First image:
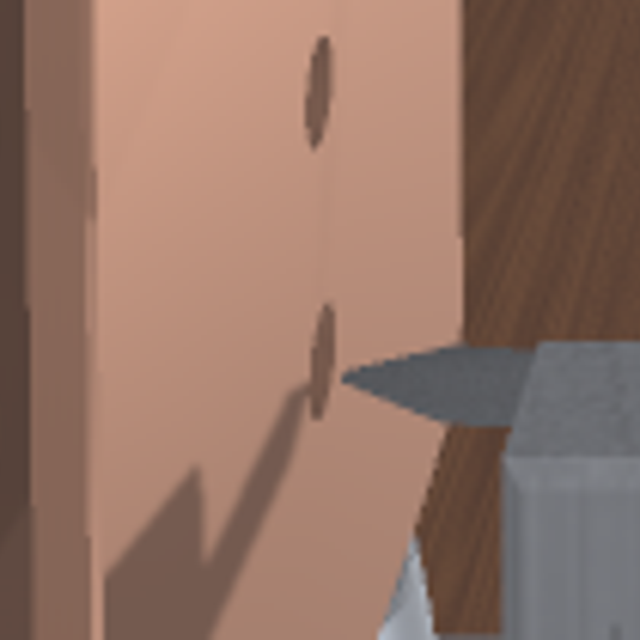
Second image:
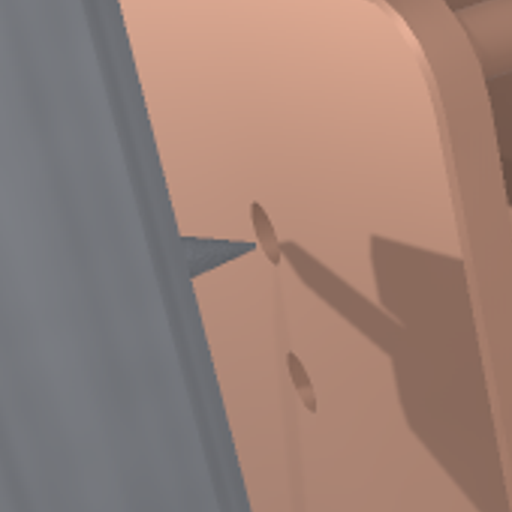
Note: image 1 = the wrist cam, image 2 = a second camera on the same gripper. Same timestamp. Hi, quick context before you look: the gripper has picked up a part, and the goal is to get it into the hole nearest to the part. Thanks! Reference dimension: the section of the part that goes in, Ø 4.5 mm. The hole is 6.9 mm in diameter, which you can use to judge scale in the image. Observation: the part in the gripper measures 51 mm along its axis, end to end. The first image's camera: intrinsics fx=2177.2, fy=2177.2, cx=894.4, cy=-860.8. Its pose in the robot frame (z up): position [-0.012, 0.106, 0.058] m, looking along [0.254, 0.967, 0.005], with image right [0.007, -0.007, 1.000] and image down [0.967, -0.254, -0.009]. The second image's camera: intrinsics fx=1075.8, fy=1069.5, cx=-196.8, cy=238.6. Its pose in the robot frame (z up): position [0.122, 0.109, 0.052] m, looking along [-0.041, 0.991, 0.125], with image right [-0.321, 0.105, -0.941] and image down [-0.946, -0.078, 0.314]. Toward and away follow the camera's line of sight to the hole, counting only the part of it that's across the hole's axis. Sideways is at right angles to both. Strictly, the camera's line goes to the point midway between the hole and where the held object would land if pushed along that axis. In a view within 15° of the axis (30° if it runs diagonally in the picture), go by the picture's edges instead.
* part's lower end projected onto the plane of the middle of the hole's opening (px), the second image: (273, 240)

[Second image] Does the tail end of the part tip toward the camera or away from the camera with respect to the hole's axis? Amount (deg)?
away, 1°

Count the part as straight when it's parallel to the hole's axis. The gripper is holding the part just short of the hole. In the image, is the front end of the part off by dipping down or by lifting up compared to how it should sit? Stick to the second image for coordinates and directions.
down

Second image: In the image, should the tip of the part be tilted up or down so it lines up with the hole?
up
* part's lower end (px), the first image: (343, 376)
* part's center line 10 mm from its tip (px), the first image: (497, 387)
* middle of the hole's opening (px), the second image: (265, 233)
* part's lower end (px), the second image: (255, 245)
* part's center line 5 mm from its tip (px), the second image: (204, 254)
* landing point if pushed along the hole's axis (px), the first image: (314, 377)
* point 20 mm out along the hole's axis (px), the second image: (77, 292)
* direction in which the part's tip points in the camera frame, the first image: [-0.99, -0.11, -0.08]
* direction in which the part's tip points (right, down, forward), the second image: [0.97, -0.18, -0.16]
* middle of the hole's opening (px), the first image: (322, 361)

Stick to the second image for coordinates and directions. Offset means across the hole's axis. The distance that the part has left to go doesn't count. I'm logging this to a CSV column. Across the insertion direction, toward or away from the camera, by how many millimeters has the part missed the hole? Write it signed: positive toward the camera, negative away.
1.8
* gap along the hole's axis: 0.0018 m
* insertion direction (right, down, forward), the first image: [-1.00, 0.01, 0.00]

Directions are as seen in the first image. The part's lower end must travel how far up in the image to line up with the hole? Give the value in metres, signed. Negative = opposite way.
+0.0009

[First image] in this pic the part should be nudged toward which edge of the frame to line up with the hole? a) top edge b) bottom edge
a
